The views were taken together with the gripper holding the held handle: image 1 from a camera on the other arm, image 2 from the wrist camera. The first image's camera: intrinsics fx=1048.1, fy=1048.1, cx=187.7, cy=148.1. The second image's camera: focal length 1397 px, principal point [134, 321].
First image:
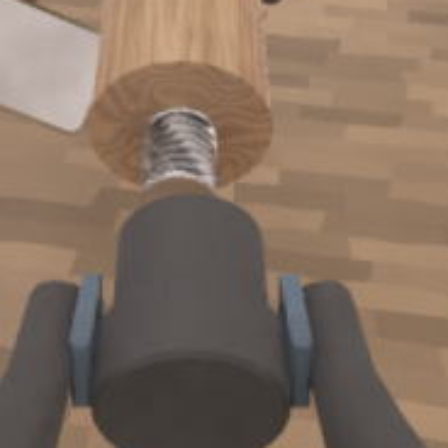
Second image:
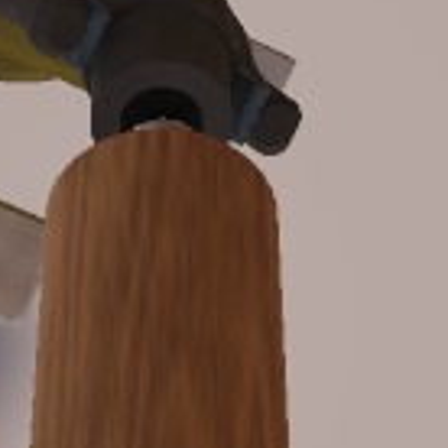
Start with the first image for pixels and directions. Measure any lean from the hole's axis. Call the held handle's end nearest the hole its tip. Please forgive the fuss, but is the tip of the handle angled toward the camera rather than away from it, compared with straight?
No
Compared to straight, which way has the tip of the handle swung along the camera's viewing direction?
Away from the camera
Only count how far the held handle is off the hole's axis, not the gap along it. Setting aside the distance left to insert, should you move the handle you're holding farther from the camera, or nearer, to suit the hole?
Nearer
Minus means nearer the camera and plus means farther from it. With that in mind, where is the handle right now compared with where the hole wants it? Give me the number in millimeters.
+2.2 mm
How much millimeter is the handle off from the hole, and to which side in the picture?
1.4 mm to the left
